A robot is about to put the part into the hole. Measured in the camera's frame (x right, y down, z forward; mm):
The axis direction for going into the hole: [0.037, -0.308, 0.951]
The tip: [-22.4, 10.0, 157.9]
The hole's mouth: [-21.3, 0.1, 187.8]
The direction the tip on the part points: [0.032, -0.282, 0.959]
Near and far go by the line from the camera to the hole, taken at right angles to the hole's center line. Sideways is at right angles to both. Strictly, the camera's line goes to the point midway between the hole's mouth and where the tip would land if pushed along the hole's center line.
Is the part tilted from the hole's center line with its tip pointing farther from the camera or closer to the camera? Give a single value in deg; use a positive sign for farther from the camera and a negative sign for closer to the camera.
+2
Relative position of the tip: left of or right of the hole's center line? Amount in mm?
0 mm
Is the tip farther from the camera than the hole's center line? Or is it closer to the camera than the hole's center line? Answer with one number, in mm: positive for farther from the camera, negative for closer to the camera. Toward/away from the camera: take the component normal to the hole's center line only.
0
